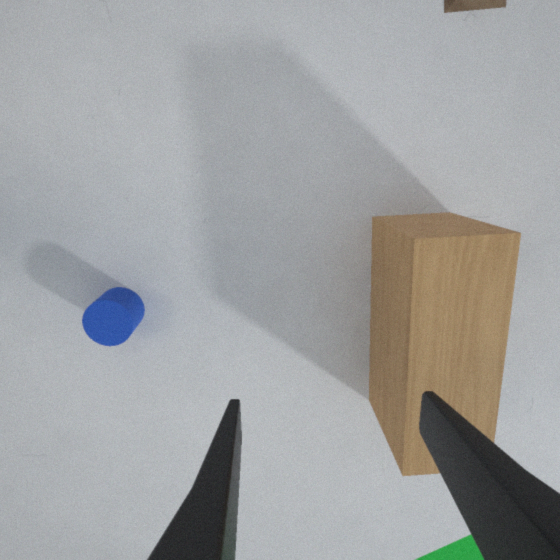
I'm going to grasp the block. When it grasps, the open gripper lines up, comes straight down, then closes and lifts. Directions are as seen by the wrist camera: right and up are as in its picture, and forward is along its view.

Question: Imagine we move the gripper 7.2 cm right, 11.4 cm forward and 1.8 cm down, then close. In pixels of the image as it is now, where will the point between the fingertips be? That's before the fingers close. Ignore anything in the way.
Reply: (426, 381)

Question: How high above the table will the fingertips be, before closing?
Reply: 3.8 cm

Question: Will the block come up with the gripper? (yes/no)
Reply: yes

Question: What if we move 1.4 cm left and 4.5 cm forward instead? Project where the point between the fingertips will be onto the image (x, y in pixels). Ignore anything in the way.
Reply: (285, 379)

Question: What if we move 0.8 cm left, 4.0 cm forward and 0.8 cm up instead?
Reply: (299, 364)

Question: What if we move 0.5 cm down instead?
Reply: (331, 430)

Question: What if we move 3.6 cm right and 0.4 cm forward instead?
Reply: (438, 410)
